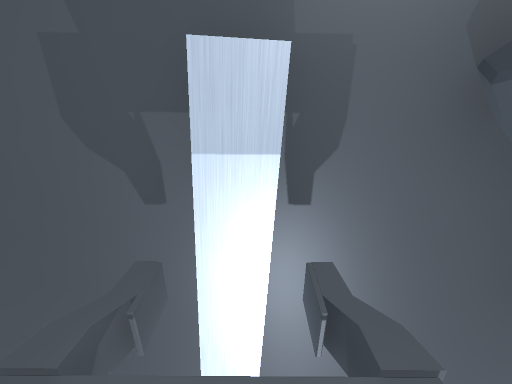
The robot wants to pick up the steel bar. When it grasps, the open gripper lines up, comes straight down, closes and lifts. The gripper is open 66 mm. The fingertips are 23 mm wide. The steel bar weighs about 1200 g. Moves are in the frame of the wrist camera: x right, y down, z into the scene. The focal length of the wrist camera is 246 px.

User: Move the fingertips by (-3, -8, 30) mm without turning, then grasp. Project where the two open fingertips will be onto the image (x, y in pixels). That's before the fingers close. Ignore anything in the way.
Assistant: (178, 248) and (289, 249)

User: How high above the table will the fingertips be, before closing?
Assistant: 7 mm

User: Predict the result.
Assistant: It's held firmly, and lifts cleanly.

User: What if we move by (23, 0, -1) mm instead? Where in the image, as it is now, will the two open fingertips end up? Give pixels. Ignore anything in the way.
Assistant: (214, 281) and (354, 281)

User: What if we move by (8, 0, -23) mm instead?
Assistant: (164, 302) and (337, 303)

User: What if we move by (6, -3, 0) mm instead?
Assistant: (178, 274) and (317, 275)

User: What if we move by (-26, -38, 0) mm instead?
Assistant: (111, 200) and (250, 201)

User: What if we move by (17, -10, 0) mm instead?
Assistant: (200, 258) and (339, 259)

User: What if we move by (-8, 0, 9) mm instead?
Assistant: (157, 274) and (285, 274)

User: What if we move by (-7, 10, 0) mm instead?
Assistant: (150, 302) and (289, 302)
